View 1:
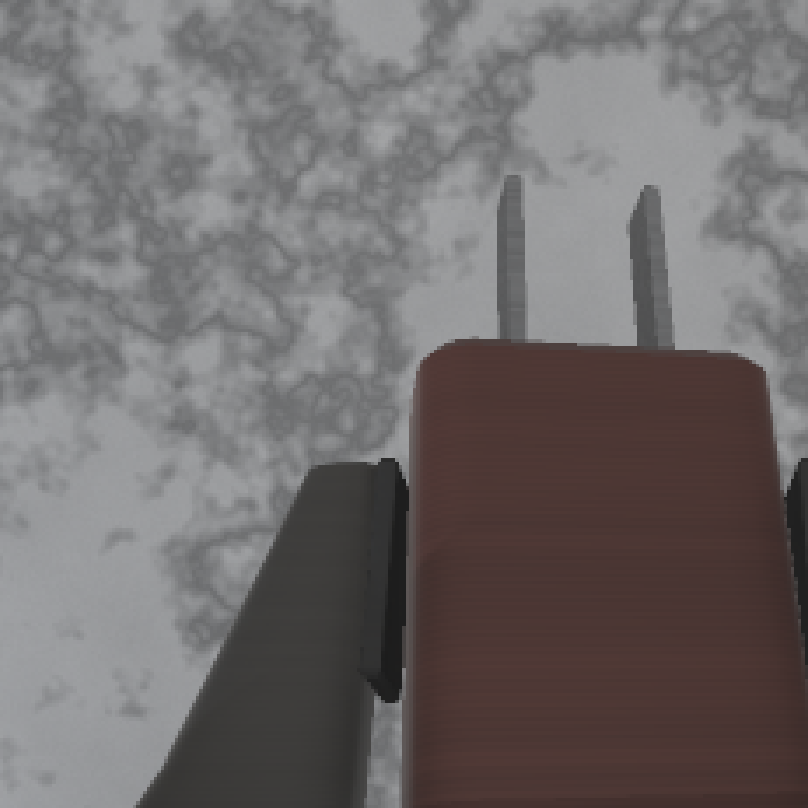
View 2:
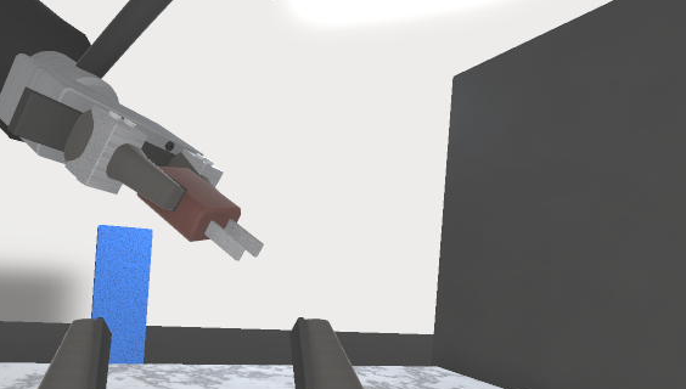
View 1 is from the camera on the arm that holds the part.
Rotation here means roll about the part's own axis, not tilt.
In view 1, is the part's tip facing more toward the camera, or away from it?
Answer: Away
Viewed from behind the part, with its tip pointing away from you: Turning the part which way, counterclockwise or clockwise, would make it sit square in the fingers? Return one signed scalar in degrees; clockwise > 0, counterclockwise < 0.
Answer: -12
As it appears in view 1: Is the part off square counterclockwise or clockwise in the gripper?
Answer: Clockwise
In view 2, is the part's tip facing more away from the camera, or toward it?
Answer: Toward
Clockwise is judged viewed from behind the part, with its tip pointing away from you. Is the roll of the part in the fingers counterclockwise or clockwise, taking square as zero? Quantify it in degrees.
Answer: 12° clockwise
